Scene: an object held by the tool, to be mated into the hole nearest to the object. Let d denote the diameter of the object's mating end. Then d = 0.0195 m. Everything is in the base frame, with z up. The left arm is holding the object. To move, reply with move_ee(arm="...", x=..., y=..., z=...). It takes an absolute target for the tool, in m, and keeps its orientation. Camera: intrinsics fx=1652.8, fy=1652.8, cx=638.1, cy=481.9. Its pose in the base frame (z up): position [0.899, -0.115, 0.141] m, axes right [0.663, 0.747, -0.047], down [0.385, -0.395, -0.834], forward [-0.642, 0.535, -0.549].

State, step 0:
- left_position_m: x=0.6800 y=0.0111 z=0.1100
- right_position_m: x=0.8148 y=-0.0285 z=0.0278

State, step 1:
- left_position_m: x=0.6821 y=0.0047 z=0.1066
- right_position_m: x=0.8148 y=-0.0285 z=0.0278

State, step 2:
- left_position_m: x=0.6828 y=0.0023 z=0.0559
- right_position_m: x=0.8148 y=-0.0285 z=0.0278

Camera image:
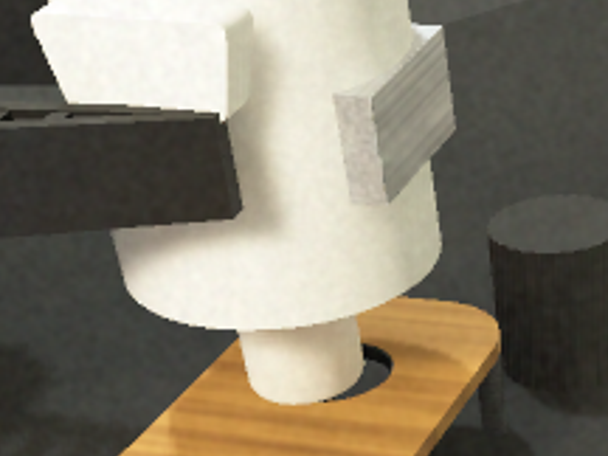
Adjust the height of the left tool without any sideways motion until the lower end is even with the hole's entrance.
move_ee(arm="left", x=0.6828, y=0.0023, z=0.0553)
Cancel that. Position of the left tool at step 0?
x=0.6800 y=0.0111 z=0.1100
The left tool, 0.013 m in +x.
move_ee(arm="left", x=0.6958, y=0.0023, z=0.0559)
